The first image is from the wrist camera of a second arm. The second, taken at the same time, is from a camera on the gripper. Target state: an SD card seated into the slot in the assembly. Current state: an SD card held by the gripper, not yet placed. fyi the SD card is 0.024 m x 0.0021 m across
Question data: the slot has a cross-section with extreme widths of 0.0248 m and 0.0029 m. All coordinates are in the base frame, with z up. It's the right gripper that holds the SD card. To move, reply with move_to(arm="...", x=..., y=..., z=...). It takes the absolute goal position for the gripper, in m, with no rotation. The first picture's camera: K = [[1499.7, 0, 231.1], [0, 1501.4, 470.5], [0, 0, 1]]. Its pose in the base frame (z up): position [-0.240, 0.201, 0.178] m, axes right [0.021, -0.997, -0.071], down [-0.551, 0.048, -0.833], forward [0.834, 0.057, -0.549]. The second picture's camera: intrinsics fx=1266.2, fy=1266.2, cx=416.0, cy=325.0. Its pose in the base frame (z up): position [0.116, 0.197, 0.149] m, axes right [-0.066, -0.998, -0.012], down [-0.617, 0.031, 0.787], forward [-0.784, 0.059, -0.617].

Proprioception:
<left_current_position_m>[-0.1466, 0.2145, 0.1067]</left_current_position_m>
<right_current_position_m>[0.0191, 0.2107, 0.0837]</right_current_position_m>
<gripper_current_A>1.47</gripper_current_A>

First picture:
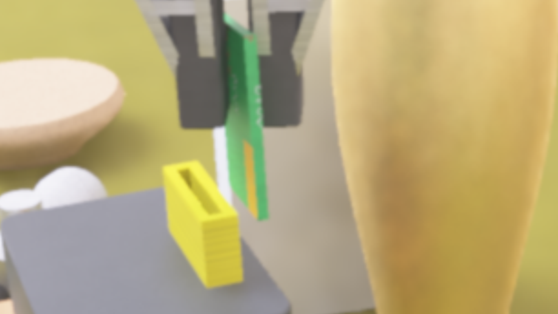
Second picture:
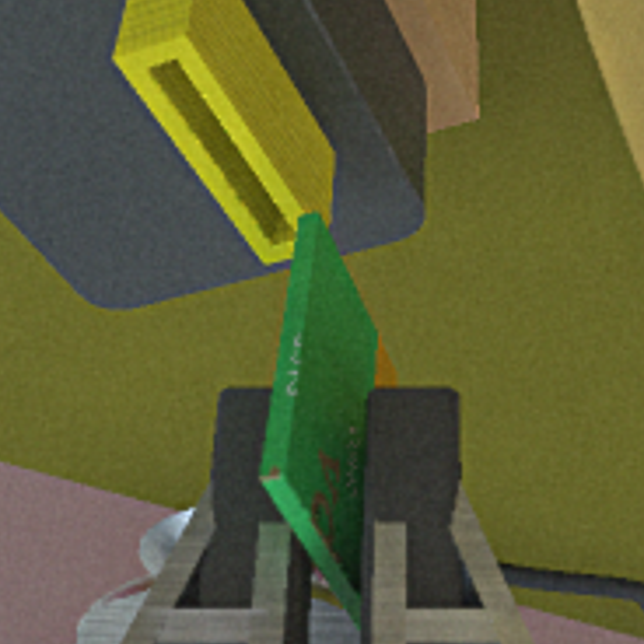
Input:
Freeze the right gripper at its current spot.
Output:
move_to(arm="right", x=0.0191, y=0.2107, z=0.0837)

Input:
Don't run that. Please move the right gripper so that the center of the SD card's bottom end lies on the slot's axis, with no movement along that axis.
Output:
move_to(arm="right", x=0.0354, y=0.2207, z=0.0837)
